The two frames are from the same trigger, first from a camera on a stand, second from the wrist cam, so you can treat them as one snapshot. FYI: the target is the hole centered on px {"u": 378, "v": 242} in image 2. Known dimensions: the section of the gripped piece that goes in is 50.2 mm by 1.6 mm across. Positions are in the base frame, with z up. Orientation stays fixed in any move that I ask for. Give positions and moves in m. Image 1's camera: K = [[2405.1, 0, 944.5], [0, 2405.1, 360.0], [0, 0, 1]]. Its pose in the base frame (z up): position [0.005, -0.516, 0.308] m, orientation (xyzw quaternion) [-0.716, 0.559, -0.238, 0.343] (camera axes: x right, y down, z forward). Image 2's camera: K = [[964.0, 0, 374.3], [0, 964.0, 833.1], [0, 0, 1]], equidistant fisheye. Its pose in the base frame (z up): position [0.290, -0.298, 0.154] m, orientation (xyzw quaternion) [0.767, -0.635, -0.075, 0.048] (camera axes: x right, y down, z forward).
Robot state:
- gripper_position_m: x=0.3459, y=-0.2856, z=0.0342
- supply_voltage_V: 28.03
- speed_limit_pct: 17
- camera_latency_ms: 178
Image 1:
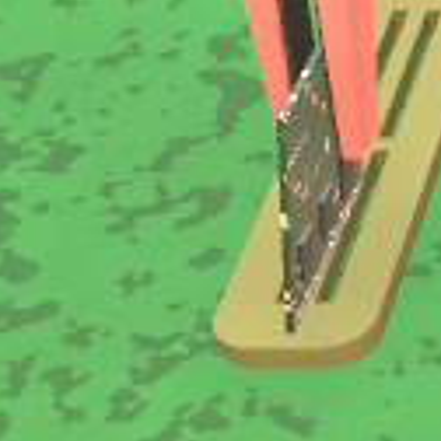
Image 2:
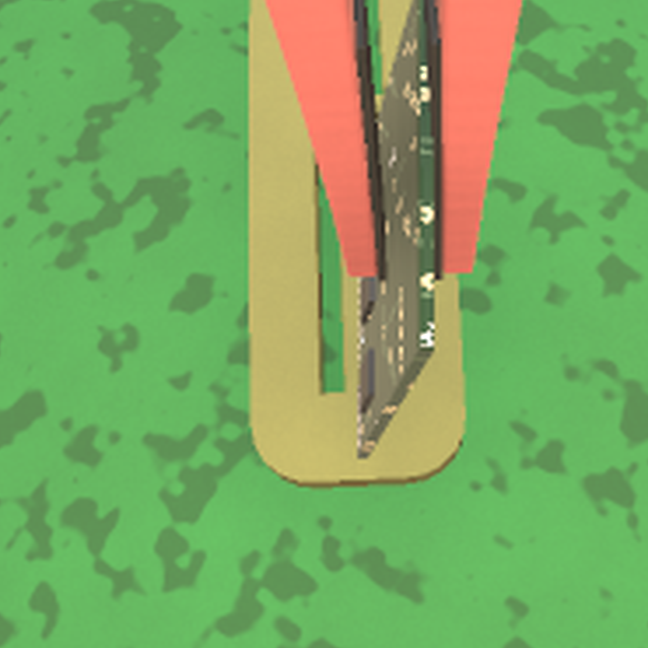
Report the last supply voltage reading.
28.03 V
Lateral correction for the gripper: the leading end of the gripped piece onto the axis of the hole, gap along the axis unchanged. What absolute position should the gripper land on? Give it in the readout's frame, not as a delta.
x=0.3586, y=-0.2856, z=0.0342
